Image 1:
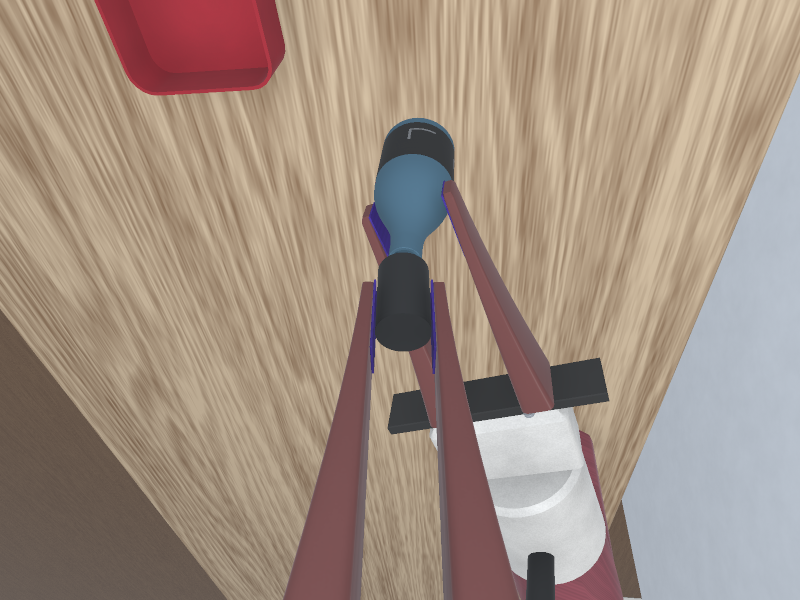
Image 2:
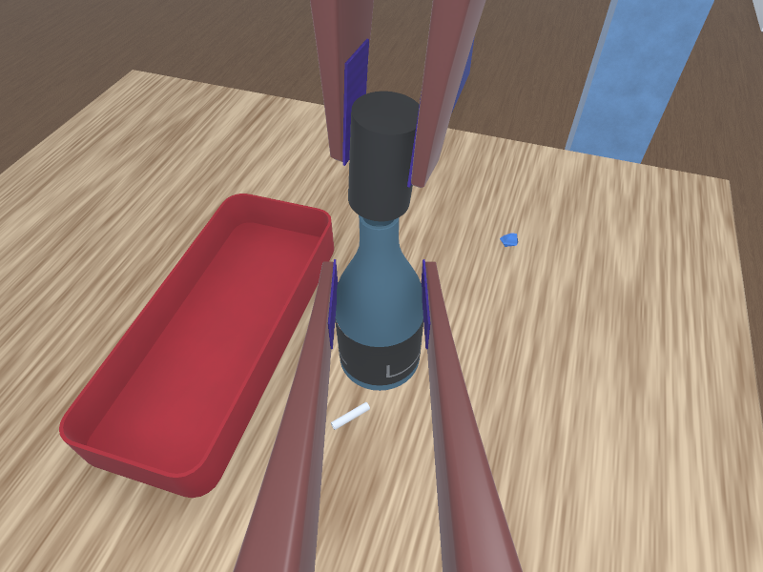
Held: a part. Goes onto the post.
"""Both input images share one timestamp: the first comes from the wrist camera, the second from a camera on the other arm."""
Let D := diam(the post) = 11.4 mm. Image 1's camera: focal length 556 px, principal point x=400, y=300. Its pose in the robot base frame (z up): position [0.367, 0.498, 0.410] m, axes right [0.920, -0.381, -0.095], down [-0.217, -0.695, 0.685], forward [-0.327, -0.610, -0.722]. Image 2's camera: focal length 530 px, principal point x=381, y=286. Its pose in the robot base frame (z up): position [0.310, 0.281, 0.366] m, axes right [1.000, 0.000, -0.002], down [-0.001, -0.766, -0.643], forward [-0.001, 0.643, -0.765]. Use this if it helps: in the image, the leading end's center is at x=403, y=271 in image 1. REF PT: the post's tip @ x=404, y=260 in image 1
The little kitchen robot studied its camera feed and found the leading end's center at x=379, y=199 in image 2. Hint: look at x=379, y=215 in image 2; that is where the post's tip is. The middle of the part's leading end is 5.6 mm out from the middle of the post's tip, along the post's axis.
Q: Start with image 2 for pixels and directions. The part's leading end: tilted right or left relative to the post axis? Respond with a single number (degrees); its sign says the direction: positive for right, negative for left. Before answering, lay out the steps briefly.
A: Leading end at x=379, y=199
20 mm back along its center line: x=385, y=139
If it were straight, that would be at x=378, y=137
The difference has a component of 6.4 px right
At about 4.11 px/mm, that's 6.4 / 4.11 = 1.6 mm
Its rear end leans asin(1.6 / 20) = 5° that way, so its leading end points left
Final answer: -5
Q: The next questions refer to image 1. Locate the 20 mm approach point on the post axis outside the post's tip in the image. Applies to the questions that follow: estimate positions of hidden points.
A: x=399, y=301
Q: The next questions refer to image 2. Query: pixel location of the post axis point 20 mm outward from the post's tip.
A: x=378, y=156
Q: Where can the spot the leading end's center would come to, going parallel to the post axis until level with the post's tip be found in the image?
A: x=379, y=215
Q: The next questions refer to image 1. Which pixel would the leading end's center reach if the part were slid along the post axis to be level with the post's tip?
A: x=404, y=260
